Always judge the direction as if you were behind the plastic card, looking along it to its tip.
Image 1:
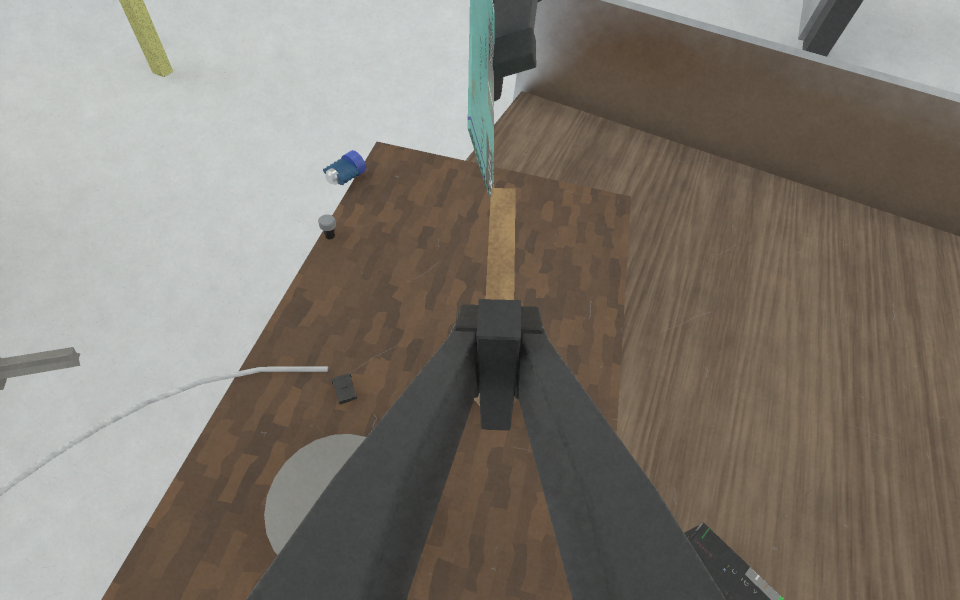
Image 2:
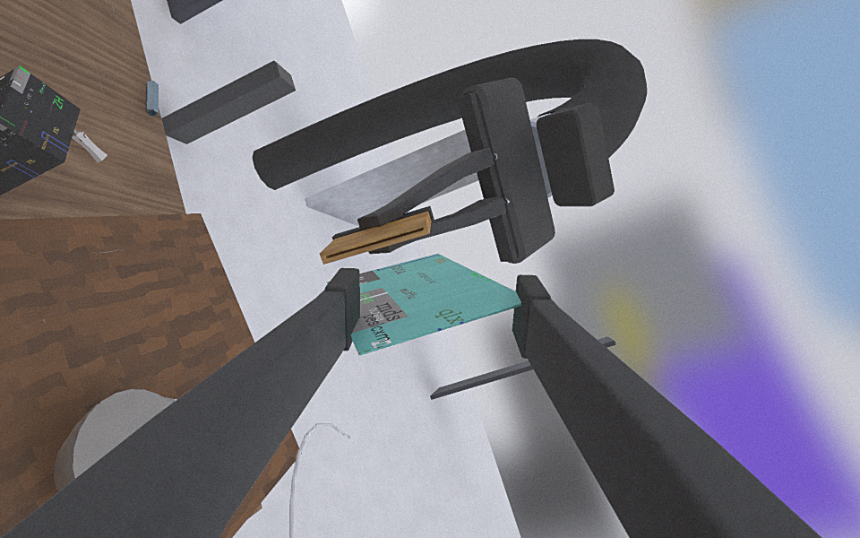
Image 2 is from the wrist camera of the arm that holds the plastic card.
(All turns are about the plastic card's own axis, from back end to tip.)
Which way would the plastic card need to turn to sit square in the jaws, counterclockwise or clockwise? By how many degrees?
13° clockwise
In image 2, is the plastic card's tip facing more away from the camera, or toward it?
Away
